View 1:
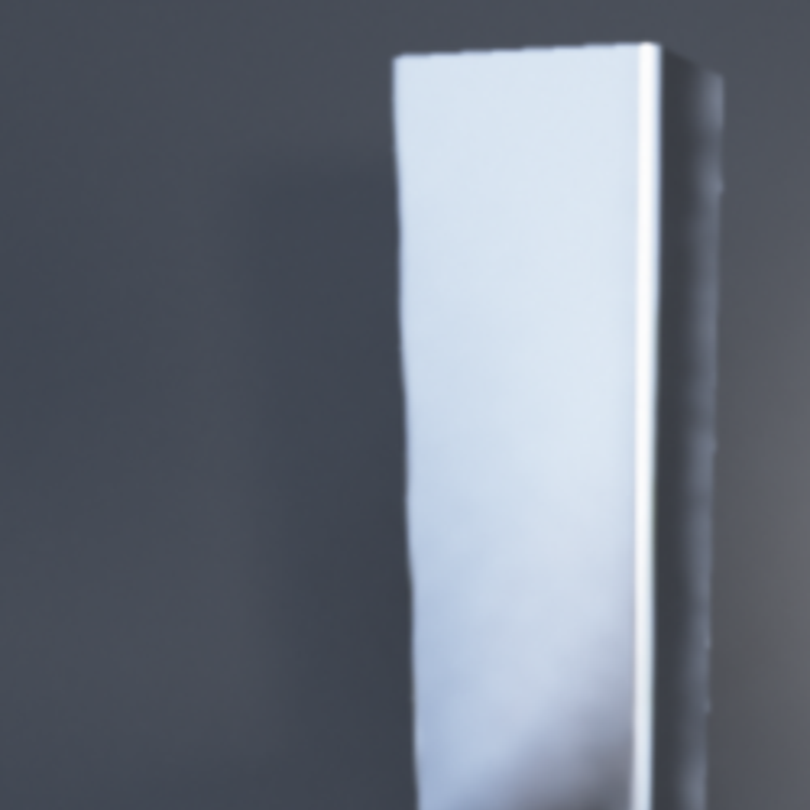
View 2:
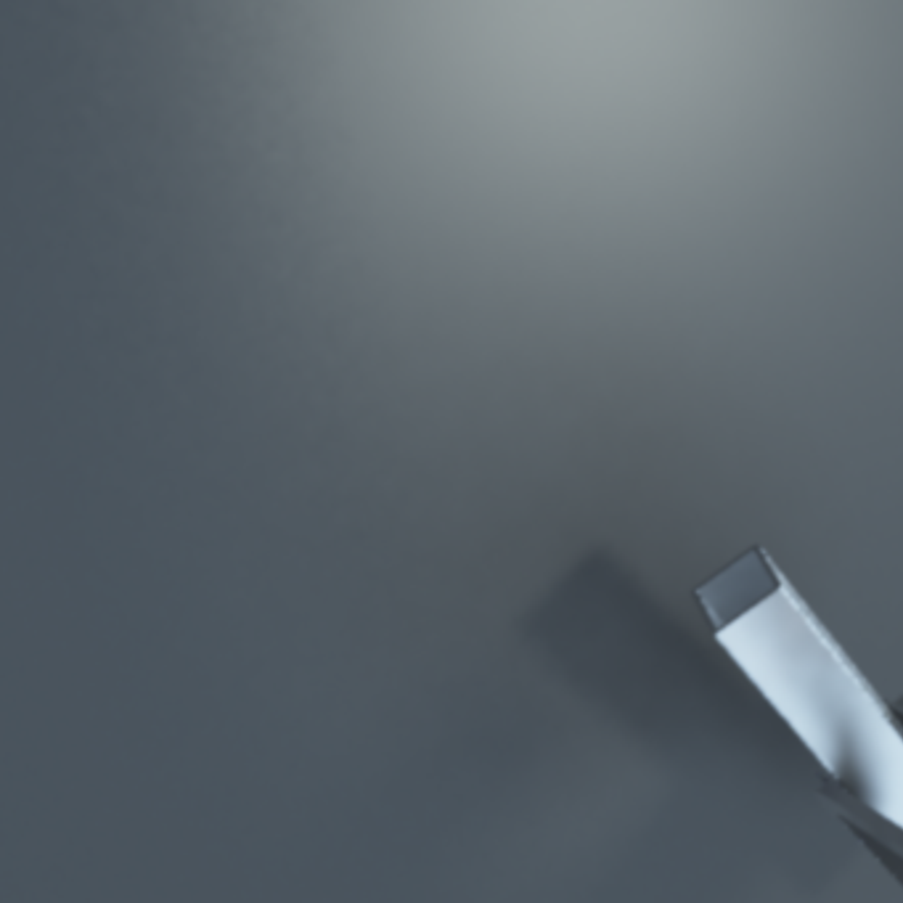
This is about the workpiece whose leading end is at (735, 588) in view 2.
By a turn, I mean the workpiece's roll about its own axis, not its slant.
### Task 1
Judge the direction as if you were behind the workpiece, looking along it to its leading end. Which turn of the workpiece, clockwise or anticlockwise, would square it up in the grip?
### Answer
Clockwise
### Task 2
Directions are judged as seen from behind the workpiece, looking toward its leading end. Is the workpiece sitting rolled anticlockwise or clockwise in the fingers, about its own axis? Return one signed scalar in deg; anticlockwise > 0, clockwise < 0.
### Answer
19.2
